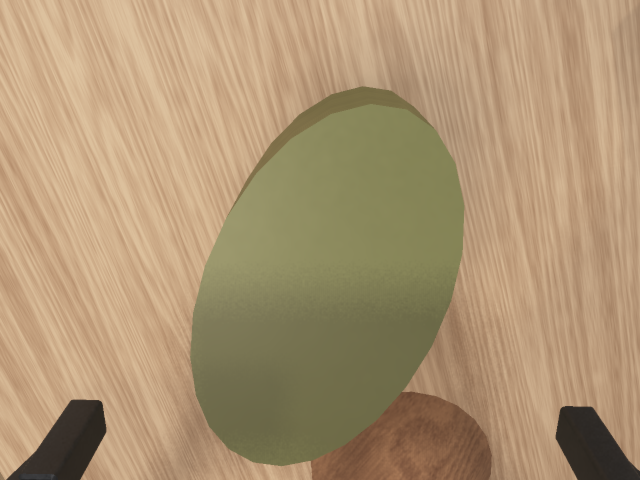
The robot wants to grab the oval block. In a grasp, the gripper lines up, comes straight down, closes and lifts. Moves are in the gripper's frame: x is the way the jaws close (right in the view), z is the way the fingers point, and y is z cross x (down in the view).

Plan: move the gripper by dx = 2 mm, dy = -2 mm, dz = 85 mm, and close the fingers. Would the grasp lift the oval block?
Yes.
